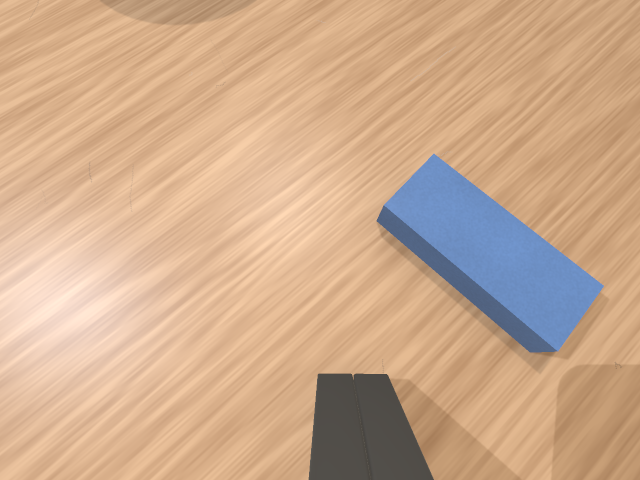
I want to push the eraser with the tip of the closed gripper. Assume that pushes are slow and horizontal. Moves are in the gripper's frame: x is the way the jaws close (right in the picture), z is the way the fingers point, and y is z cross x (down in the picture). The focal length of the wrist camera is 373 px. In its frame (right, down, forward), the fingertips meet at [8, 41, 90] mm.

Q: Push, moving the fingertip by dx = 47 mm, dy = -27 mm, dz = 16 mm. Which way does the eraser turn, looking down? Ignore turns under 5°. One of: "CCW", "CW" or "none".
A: CCW

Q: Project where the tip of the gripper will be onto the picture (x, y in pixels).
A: [525, 283]

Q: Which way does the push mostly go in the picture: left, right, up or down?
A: right
